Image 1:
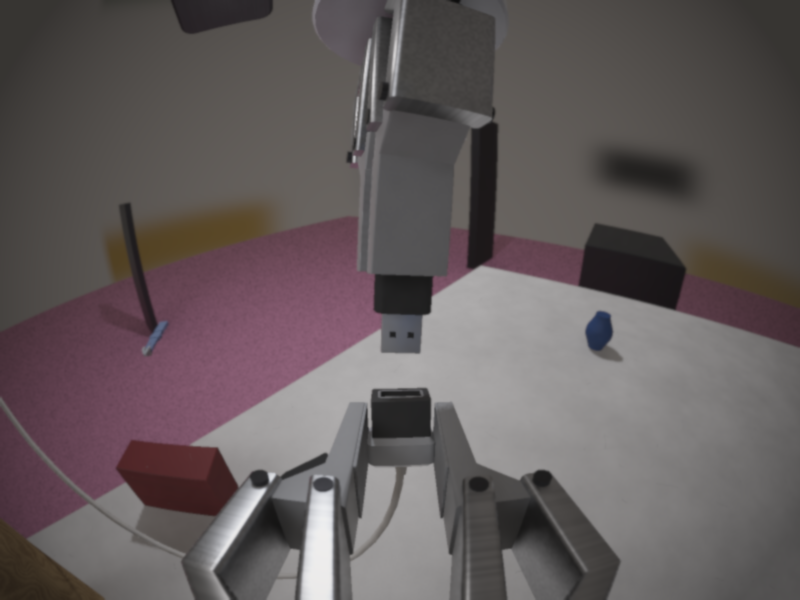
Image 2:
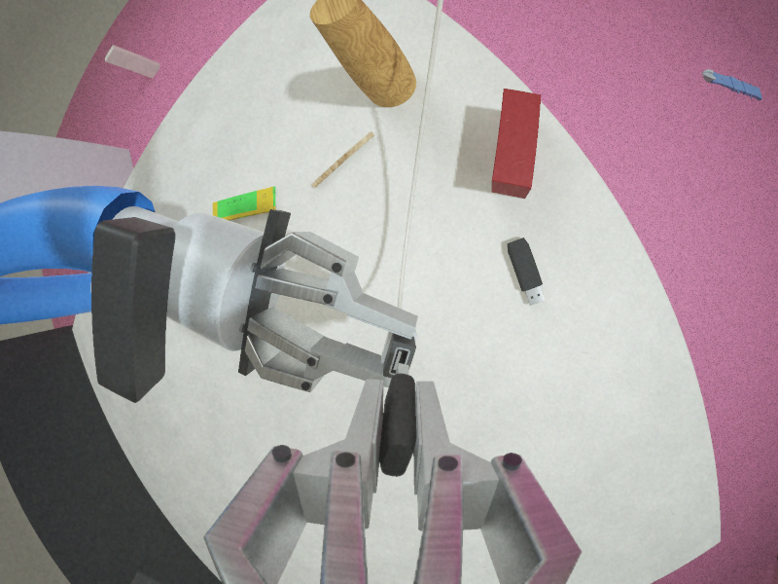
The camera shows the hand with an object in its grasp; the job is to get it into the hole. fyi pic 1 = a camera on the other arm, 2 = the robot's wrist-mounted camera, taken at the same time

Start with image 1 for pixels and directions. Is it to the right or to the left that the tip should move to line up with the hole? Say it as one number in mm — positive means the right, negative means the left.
0.0
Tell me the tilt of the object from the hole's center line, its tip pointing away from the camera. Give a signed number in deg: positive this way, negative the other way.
1
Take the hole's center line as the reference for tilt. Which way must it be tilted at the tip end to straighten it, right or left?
right
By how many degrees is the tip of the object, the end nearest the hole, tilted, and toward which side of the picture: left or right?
3° to the left
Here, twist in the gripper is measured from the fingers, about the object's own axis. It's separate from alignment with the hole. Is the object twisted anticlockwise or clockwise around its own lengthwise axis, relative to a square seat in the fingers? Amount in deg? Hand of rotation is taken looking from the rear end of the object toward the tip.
13° clockwise
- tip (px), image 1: (400, 351)
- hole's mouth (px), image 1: (400, 393)
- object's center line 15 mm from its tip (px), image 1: (402, 302)
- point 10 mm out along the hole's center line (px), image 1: (400, 363)
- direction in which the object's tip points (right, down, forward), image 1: [-0.05, 0.99, 0.11]
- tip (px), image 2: (400, 376)
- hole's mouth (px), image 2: (399, 362)
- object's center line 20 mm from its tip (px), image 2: (399, 403)
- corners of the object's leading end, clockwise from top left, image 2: (398, 362), (409, 365), (401, 388), (391, 386)
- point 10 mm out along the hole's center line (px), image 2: (399, 372)
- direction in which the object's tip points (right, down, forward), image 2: [0.05, -0.26, 0.96]
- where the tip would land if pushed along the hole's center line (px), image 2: (399, 362)
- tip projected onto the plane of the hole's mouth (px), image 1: (400, 393)
